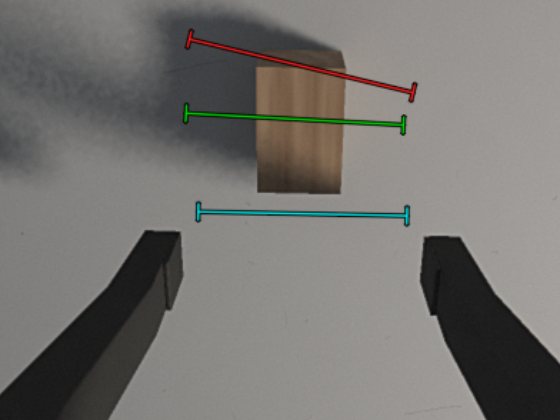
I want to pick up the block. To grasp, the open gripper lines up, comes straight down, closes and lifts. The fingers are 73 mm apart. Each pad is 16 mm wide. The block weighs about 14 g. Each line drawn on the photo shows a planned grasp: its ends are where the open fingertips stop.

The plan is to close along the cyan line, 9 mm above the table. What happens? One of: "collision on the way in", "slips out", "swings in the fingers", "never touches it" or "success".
never touches it
